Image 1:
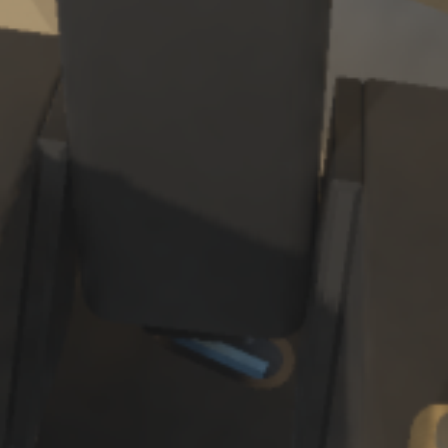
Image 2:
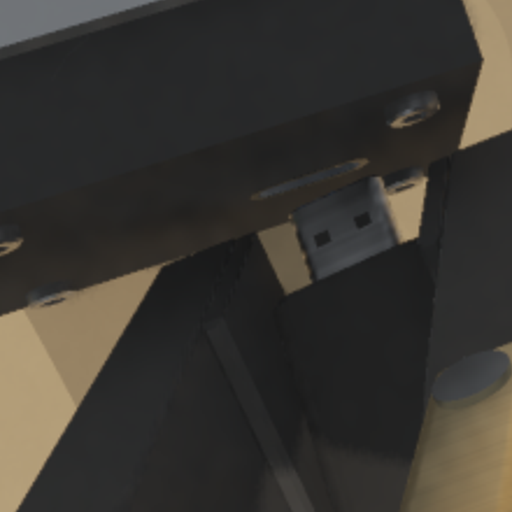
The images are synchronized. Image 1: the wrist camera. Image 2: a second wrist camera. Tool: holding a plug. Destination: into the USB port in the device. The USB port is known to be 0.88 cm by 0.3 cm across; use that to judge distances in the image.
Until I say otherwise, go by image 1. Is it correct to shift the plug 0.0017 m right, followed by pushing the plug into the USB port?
Not yet. Swing the plug's back end 3° right and 6° farther from the camera, pivoting on its tip. Roll it 18° clockwise, as seen from its back end. Then make that move, and slide it straight in.
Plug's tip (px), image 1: (199, 324)
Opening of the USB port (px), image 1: (222, 341)
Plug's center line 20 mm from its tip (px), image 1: (198, 169)
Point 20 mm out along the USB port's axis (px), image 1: (245, 165)
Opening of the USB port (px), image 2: (309, 179)
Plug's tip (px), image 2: (334, 194)
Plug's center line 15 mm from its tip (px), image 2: (395, 370)
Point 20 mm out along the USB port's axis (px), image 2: (383, 420)
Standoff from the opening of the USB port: 0.0020 m
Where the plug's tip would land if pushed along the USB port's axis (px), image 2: (327, 171)
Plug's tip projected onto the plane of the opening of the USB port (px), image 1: (197, 340)
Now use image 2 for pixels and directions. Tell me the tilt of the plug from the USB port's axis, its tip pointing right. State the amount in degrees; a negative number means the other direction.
-2
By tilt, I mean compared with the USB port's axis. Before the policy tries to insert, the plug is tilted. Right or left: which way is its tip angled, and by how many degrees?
Left, 2 degrees
